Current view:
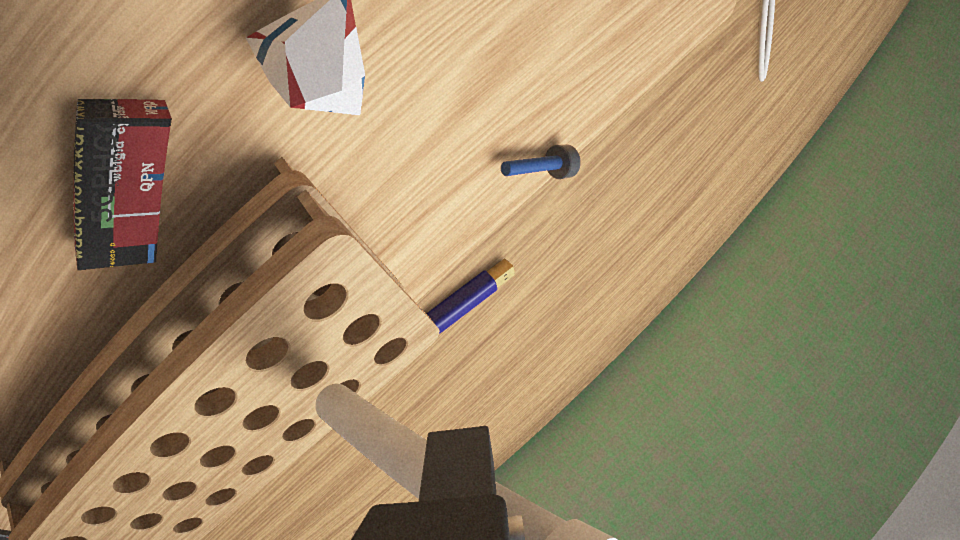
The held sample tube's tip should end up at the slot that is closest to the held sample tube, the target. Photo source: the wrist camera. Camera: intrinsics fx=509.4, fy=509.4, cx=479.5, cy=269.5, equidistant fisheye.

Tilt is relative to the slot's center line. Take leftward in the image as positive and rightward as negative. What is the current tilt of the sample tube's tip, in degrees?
11°

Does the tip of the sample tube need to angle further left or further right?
Further right

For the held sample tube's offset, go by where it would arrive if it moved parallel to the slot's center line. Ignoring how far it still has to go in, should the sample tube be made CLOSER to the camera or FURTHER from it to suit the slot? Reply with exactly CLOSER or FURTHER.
FURTHER

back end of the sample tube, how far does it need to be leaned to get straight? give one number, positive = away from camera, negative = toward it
+31°

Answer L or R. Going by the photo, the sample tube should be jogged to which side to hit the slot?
L
